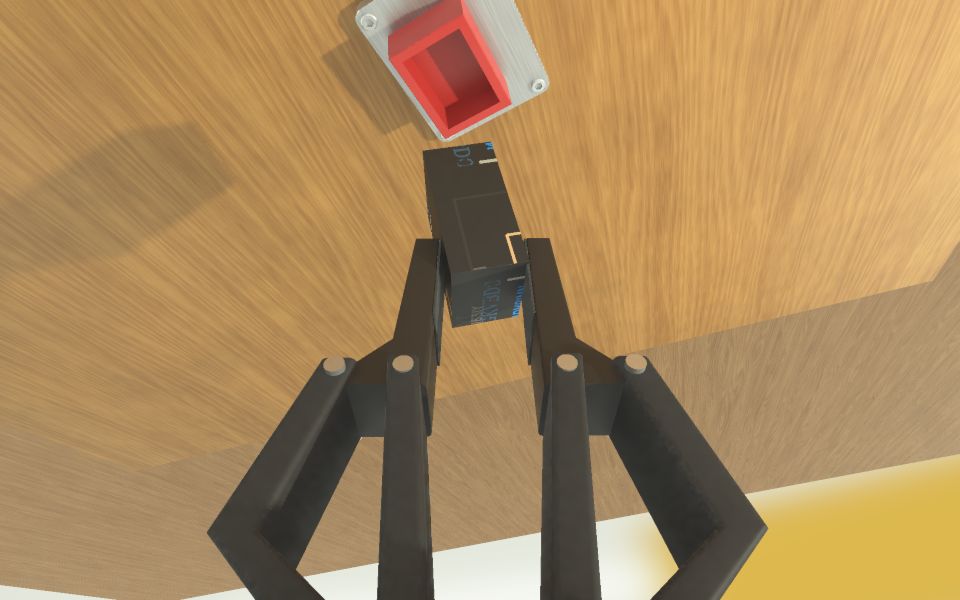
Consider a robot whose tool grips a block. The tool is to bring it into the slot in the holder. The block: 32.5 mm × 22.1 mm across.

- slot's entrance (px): (453, 83)
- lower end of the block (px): (457, 181)
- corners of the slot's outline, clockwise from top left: (402, 62), (459, 28), (500, 101), (448, 129)
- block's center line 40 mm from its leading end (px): (482, 278)
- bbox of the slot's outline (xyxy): [402, 28, 500, 129]
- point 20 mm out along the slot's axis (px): (457, 109)
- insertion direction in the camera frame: [-0.11, -0.79, 0.60]
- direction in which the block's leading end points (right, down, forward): [-0.22, -0.85, 0.48]
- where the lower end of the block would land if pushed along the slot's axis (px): (443, 74)
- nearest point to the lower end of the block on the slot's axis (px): (468, 189)
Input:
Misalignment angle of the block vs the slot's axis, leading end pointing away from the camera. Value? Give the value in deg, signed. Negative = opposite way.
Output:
-8
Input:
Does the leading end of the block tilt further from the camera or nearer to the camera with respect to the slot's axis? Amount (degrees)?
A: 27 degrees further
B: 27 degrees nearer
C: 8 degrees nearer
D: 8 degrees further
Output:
C
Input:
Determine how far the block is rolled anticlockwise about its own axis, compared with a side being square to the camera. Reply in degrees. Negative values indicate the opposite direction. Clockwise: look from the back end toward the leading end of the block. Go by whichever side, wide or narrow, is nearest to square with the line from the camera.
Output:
-10
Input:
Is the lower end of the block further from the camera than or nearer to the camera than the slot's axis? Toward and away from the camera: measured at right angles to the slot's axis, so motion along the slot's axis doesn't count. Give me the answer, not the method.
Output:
nearer
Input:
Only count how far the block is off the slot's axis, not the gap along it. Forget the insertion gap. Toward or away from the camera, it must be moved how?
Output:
Away from the camera
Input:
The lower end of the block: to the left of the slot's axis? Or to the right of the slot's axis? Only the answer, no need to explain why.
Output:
left
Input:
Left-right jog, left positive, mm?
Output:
-3.6 mm
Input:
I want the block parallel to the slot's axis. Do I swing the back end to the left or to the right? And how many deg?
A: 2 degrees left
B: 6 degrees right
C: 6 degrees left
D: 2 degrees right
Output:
C
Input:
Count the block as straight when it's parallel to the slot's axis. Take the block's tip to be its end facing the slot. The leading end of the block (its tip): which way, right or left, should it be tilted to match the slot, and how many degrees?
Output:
Right, 6°
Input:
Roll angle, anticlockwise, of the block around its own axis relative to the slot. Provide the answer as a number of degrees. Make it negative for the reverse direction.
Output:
-28
